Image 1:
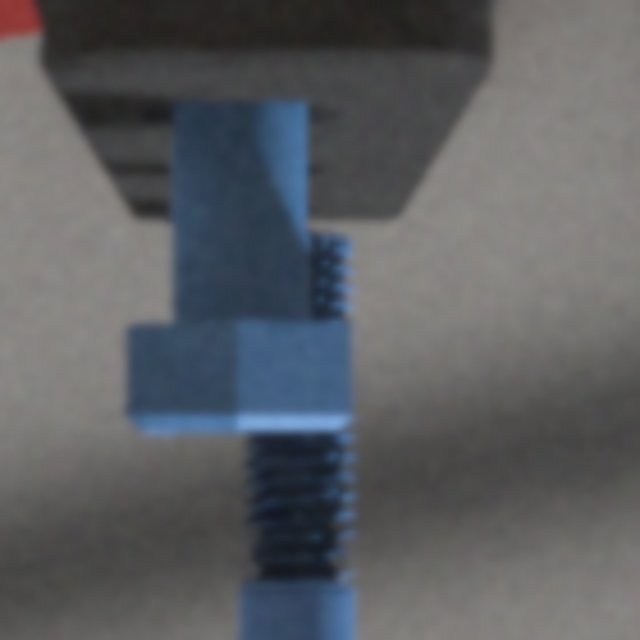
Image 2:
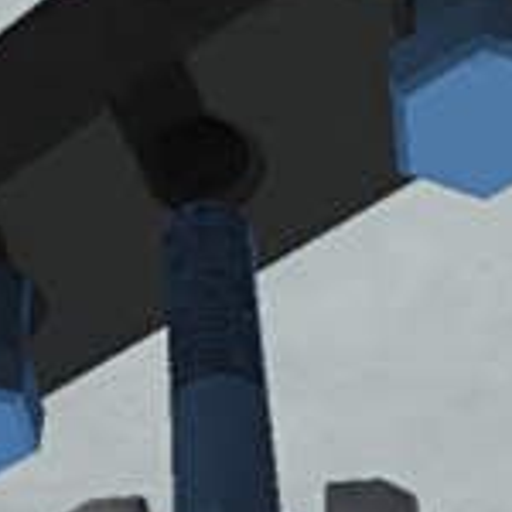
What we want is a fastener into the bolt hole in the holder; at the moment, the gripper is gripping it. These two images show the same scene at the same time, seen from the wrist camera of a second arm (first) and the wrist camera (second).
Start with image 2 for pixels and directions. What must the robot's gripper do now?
Tilt the fastener's back end 4 degrees to the left and 4 degrees further from the camera, pivoting on its leading end. Move the fastener 1 mm to the left and 4 mm nearer to the camera. Then push it straight in.
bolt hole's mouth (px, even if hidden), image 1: (244, 170)
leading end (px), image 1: (297, 238)
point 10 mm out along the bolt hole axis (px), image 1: (244, 314)
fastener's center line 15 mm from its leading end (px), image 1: (296, 455)
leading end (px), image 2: (207, 235)
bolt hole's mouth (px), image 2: (201, 166)
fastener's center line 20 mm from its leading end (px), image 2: (217, 382)
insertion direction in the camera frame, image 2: [0.07, -0.73, 0.68]
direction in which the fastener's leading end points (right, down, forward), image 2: [0.01, -0.68, 0.73]
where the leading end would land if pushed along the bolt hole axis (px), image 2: (209, 203)
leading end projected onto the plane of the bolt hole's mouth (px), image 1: (297, 173)
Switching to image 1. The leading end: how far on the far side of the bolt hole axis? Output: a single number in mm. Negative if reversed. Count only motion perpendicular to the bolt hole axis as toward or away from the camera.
2
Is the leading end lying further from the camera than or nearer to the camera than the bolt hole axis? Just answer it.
further
